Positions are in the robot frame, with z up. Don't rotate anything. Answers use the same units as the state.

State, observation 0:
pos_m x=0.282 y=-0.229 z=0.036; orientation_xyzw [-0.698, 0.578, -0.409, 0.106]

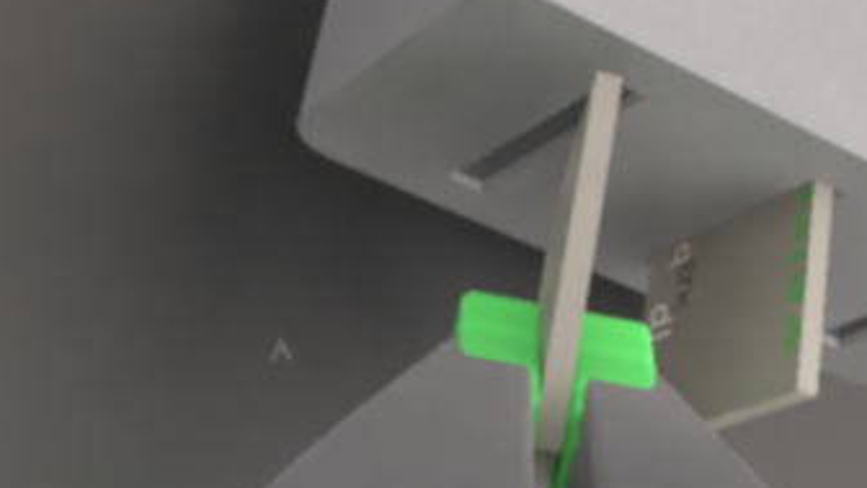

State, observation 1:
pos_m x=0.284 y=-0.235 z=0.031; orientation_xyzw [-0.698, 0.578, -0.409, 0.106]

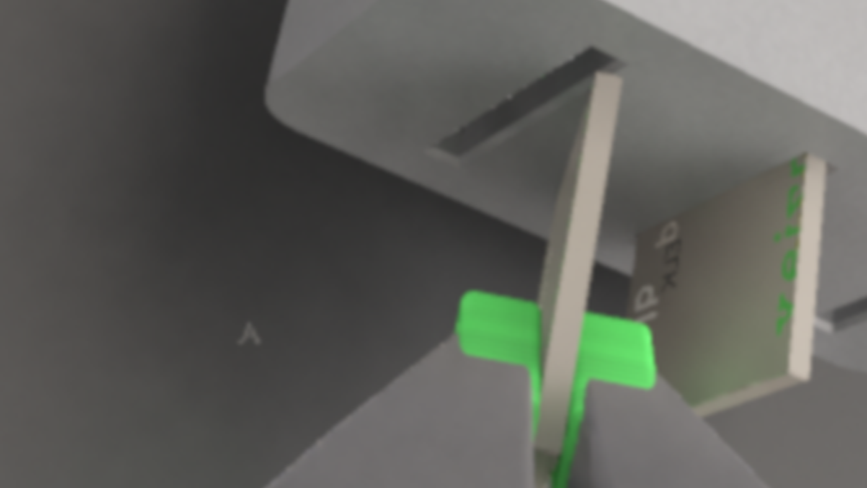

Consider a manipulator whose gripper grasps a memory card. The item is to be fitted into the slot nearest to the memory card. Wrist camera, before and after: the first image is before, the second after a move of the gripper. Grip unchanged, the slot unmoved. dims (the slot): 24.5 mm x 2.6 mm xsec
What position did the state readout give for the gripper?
x=0.284 y=-0.235 z=0.031
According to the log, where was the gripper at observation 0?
x=0.282 y=-0.229 z=0.036
